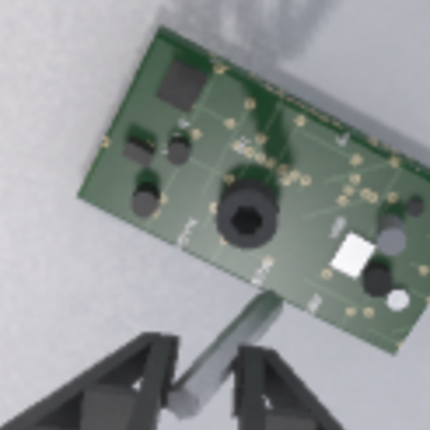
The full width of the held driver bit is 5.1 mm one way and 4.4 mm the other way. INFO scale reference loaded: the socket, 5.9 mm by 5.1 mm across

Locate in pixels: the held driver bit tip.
(270, 303)
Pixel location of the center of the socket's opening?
(246, 221)
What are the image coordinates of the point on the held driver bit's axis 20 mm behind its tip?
(237, 340)
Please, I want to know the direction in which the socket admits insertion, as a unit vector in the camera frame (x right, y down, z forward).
[0.05, -0.45, 0.89]
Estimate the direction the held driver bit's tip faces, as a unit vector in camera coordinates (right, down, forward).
[0.27, -0.33, 0.90]
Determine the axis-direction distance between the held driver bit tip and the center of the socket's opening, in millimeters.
23
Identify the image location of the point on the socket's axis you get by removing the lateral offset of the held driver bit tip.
(242, 270)
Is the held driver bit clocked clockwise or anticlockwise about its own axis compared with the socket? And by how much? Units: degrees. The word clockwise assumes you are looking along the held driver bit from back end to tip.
Unclear from this view: probably between 5° anticlockwise and 36° anticlockwise. I'd look again from closer, or from another side.
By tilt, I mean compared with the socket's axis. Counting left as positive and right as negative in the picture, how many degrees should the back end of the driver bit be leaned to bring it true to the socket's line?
-14°
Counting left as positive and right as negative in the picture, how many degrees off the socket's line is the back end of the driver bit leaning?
14°
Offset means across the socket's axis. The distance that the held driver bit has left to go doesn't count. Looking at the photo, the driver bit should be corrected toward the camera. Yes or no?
Yes
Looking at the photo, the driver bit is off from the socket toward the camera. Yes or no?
No
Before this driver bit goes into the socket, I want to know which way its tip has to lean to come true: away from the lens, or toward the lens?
Toward the lens
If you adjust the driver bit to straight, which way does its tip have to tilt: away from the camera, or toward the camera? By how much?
Toward the camera, 7 degrees
